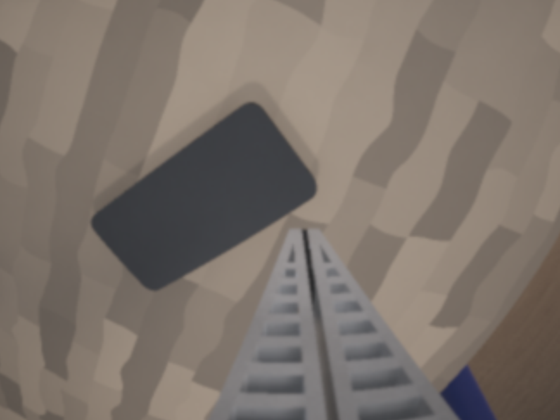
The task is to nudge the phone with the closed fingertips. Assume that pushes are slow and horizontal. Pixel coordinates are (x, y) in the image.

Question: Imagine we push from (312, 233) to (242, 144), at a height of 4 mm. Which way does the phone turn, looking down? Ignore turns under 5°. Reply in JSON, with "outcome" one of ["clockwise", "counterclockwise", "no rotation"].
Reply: {"outcome": "counterclockwise"}
